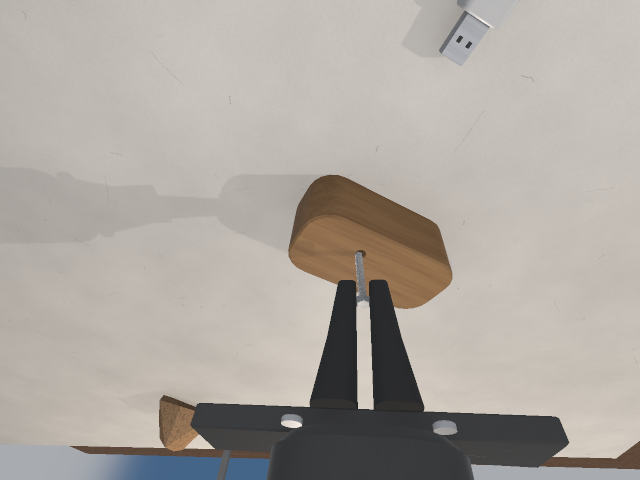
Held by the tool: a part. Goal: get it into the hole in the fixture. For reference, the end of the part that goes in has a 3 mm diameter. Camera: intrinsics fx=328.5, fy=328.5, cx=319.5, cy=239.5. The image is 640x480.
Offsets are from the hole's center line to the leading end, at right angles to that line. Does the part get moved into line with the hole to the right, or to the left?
right
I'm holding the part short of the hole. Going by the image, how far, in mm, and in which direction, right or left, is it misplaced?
1.0 mm, left
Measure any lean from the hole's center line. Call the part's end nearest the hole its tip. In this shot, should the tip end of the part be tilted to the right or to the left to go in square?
It should be tilted to the right.
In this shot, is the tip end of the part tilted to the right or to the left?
It's tilted to the left.
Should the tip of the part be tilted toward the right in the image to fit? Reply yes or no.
yes
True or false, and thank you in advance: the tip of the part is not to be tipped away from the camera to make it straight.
True
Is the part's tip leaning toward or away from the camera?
It's leaning away from the camera.
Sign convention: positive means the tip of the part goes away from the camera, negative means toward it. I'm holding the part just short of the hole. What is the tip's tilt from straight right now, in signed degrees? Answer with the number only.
3
